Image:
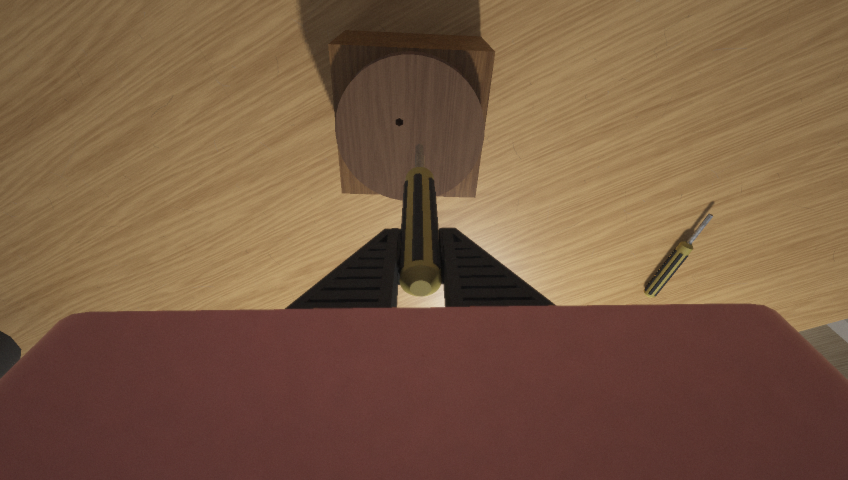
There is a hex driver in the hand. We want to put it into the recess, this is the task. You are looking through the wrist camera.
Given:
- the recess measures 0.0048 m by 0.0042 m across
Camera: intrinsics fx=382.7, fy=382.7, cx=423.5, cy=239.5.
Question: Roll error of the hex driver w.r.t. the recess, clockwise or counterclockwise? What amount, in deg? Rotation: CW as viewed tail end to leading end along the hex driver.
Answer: Hard to tell from this view: somewhere between 3 degrees clockwise and 29 degrees counterclockwise. A closer look or another angle would help.

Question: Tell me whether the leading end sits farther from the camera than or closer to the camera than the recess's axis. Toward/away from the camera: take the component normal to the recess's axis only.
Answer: closer

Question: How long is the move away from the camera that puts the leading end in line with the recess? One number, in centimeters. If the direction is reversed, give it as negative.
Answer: 0.32
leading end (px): (419, 147)
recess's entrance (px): (399, 122)
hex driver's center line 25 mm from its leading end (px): (419, 170)
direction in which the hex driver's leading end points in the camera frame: [-0.01, -0.58, 0.81]
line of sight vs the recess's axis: 18 degrees
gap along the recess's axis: 4.44 cm
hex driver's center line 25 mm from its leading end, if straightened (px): (419, 169)
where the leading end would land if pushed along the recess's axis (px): (419, 118)
